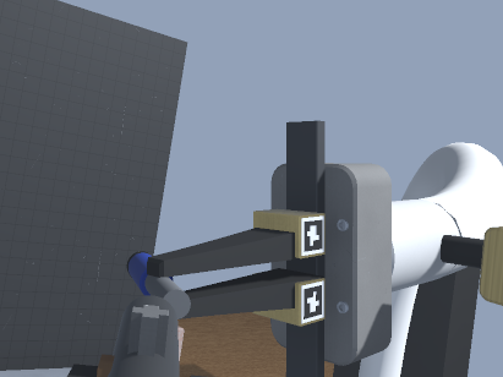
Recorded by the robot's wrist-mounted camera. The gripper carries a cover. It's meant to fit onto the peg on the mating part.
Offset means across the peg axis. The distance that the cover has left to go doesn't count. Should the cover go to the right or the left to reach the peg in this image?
The right
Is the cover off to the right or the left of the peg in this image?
The left
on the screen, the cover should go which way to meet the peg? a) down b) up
b
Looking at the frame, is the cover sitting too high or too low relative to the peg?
Too low
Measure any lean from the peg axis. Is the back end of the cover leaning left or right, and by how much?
Left, 9°
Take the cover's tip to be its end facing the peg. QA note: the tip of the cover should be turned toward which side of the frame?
Left
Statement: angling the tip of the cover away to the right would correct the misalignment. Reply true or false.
false
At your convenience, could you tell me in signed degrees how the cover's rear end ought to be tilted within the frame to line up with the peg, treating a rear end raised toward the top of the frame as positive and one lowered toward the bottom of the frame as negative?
+6°
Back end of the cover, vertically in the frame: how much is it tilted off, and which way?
6°, down
